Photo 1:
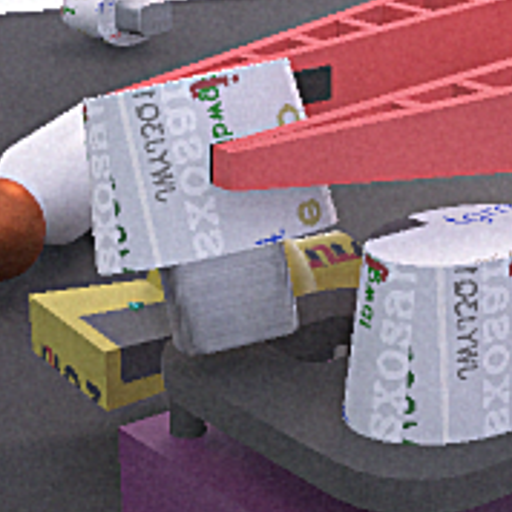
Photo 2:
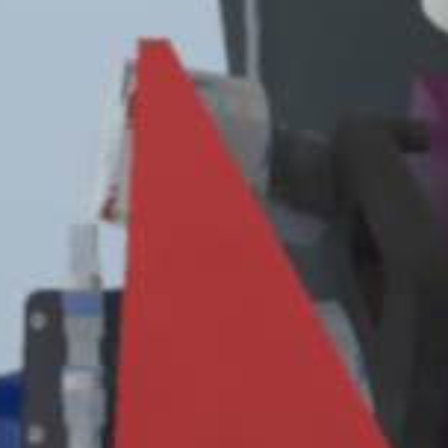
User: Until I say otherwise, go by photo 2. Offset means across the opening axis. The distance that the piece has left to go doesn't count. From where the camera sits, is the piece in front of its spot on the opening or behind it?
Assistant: behind

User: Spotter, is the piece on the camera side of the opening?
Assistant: No

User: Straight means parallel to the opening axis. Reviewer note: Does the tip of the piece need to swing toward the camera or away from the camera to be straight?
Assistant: The tip needs to swing 10° toward the camera.

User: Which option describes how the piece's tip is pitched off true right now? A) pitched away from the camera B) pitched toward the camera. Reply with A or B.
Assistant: A

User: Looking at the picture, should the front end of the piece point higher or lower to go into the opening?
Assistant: higher

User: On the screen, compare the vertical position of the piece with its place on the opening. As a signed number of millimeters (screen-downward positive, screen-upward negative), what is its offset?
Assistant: -9.8 mm

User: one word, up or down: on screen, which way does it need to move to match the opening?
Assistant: down

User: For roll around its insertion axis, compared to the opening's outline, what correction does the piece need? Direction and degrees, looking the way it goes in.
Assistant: Counterclockwise 21°

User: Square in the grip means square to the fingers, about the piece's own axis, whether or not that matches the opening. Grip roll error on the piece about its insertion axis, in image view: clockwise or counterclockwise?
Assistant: clockwise
